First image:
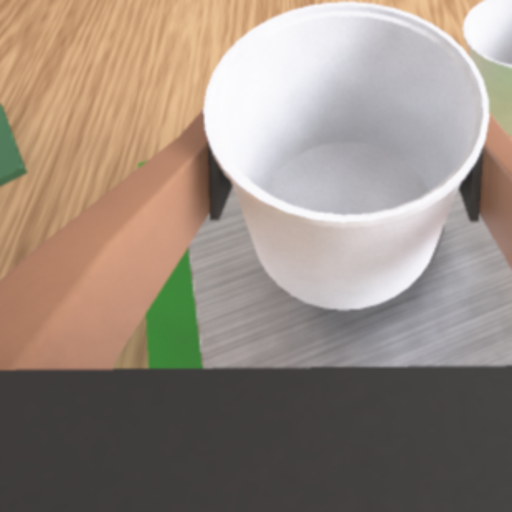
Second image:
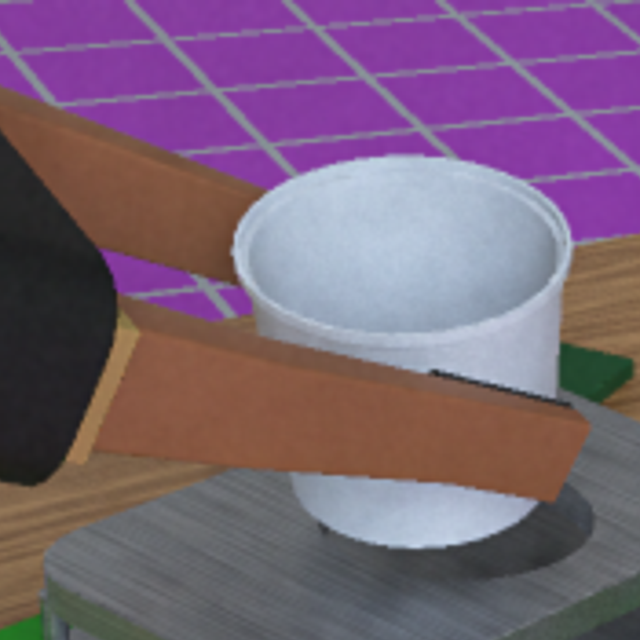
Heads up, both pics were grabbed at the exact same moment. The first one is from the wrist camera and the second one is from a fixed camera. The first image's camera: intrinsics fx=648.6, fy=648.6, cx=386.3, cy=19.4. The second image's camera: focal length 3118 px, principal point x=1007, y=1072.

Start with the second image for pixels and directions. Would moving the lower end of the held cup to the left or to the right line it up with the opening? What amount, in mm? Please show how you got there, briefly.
Lower end at x=422, y=469, opening at x=457, y=516
Gap along the axis ≈ 11.6 mm
Pushed straight in, it lands at x=423, y=524
Its miss has a component of 33.8 px to the left
Scale that way ≈ 5.22 px/mm
Offset = 33.8 / 5.22 = 6.5 mm
Final answer: Right, 6.5 mm

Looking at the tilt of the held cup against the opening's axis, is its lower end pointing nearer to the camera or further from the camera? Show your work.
If it were straight, the held cup would be seen about 65° from end-on
It's seen about 55° from end-on
Its top leans 65 - 55 = 10° nearer to the camera, so its lower end points further from the camera
Final answer: Further

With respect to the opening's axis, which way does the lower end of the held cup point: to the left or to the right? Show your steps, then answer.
Lower end at x=422, y=469
30 mm back along its center line: x=411, y=335
If it were straight, that would be at x=418, y=321
The difference has a component of 7.1 px to the left
At about 5.48 px/mm, that's 7.1 / 5.48 = 1.3 mm
Its top leans asin(1.3 / 30) = 2° that way, so its lower end points to the right
Final answer: Right

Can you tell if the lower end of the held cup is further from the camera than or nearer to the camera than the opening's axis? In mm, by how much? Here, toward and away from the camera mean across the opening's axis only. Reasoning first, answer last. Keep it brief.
The second image: lower end at x=422, y=469, opening at x=457, y=516
The first image: lower end at x=346, y=216, opening at x=351, y=220
Let g be the gap along the axis, d the offset away from the second image's camera, and s the offset to the right in the second image
s ≈ -6.5 mm
In the second image it looks 8.8 mm out along the axis: 0.9 g + 0.44 d = 8.8
In the first image it looks -1.0 mm across the axis (right is positive): -0.81 d + 0.59 s = -1.0
Solving: g = 11.5 mm, d = -3.5 mm
Final answer: Nearer, 3.5 mm
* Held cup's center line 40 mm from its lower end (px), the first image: x=347, y=122
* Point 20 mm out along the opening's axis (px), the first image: x=341, y=174
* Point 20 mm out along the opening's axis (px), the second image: x=455, y=421
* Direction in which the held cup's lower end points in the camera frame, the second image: [-0.07, 0.69, 0.72]
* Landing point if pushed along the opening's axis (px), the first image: x=351, y=242
